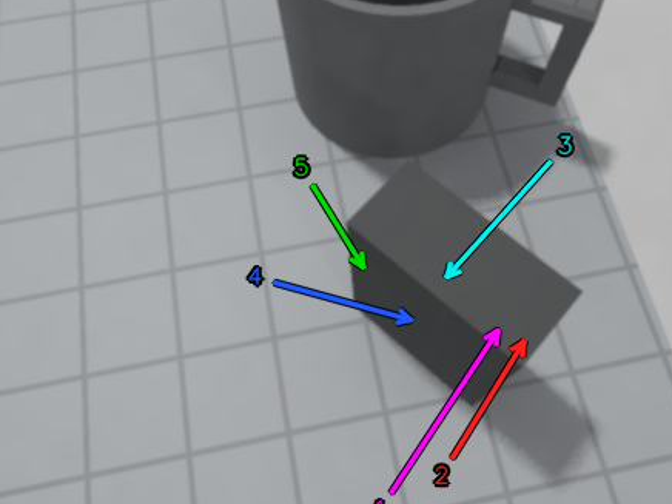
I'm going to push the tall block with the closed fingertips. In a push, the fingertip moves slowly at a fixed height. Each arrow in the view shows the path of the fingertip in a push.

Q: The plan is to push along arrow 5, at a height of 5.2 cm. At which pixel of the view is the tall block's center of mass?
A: (444, 300)

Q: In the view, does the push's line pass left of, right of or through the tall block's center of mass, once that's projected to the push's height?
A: Left of it

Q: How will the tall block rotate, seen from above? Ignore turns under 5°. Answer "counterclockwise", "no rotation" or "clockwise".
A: counterclockwise
